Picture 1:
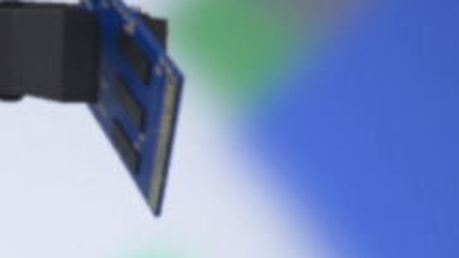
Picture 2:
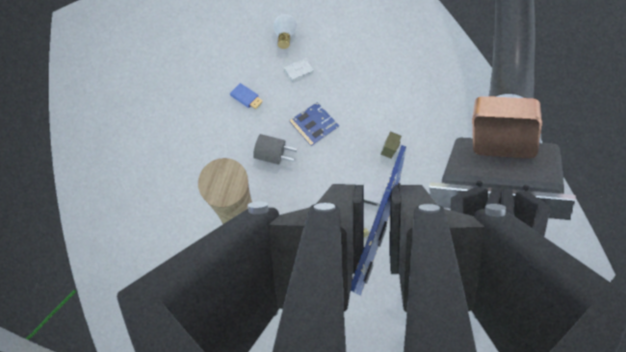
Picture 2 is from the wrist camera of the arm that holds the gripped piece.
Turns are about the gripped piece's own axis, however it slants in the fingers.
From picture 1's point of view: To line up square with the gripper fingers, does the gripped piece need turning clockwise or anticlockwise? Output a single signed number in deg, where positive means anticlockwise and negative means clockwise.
-19

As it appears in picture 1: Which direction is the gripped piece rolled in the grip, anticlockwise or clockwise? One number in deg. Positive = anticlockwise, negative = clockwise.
19

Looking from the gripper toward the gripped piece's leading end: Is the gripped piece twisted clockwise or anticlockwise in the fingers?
clockwise
